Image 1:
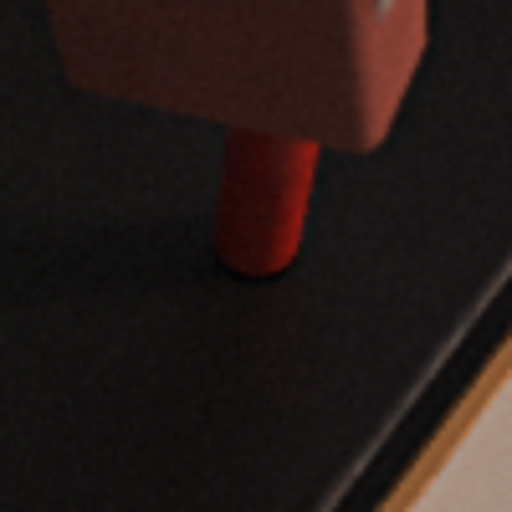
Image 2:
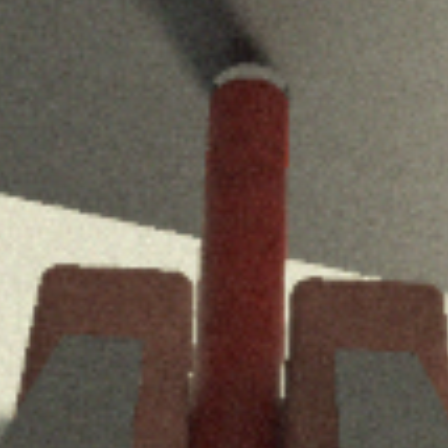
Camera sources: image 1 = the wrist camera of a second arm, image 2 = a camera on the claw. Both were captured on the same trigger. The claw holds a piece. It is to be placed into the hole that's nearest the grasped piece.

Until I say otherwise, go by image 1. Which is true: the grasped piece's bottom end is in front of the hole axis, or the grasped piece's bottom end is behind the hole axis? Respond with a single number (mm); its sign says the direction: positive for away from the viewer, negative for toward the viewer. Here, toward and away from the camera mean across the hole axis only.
0.0

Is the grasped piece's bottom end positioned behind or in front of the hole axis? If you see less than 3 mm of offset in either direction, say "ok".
ok

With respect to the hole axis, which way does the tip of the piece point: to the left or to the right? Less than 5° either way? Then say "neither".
neither
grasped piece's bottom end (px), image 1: [255, 237]
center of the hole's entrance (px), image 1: [254, 247]
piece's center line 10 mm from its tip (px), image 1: [271, 143]
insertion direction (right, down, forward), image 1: [0.01, 0.47, 0.88]
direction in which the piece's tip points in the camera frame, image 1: [0.01, 0.47, 0.88]
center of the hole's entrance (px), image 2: [249, 97]
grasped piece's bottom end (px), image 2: [249, 108]
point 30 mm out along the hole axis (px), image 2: [233, 444]
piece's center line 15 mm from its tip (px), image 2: [242, 268]
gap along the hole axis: 1.1 mm
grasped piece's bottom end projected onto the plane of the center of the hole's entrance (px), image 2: [249, 97]
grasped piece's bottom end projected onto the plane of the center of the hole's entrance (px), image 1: [253, 247]
